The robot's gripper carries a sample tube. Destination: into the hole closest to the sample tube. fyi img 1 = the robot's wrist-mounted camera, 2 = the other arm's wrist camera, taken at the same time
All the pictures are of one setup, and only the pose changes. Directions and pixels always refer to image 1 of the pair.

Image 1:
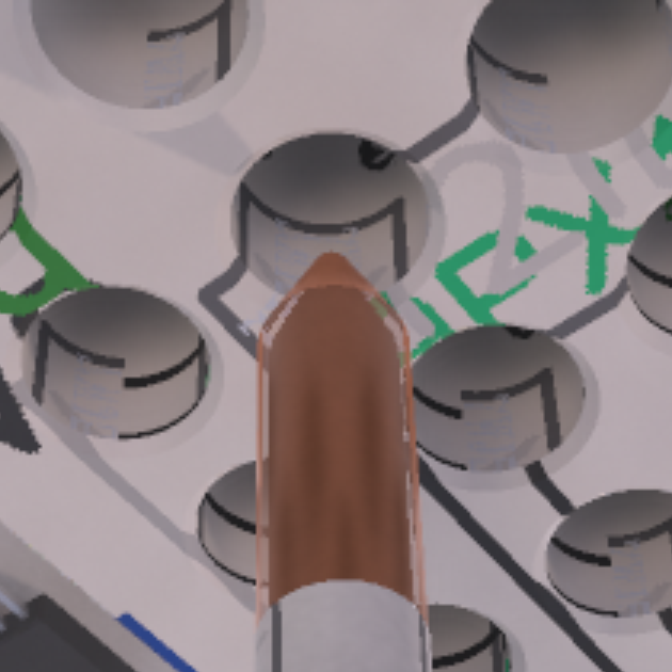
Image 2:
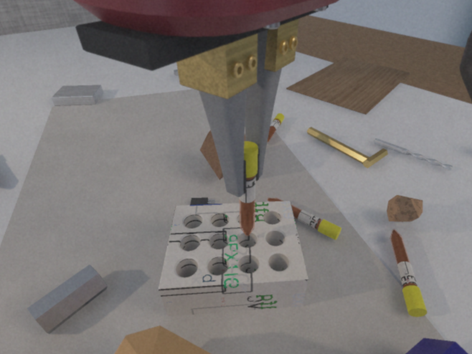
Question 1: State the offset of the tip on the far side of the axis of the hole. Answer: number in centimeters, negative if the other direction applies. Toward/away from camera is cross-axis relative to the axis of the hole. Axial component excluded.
0.00
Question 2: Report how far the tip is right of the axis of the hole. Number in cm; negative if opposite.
0.00
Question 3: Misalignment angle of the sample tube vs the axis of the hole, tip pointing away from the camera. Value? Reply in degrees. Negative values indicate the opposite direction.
0
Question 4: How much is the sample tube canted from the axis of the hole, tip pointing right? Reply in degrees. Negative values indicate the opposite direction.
0
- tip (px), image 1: (331, 267)

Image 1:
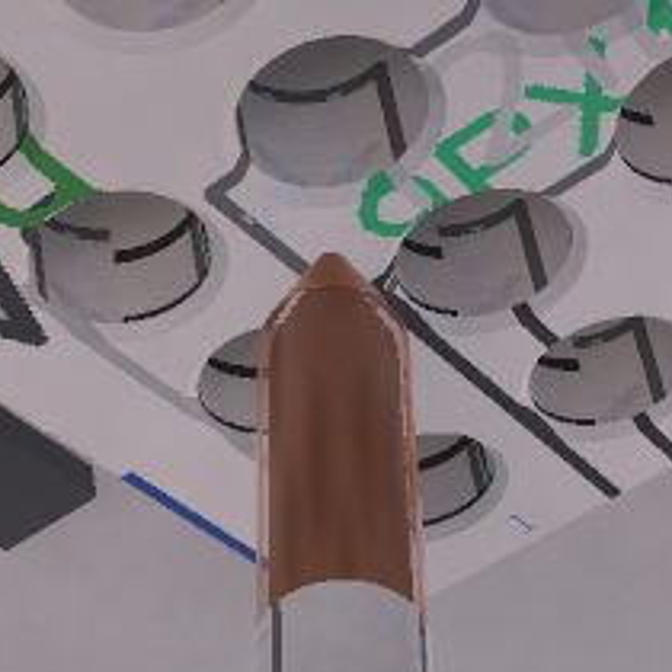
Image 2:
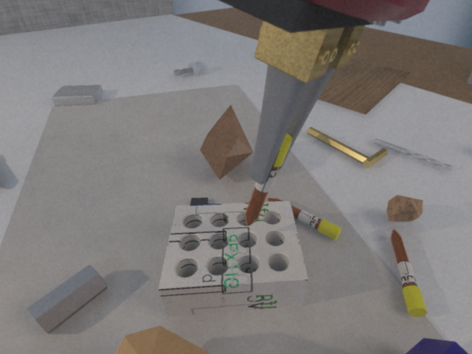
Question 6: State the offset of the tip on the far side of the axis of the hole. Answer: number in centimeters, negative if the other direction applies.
0.04
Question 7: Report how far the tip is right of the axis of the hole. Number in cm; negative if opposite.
-0.19
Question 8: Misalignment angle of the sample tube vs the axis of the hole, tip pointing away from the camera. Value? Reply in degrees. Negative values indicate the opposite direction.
13
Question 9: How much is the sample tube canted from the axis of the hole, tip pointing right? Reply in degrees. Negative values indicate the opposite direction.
6
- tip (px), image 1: (331, 267)
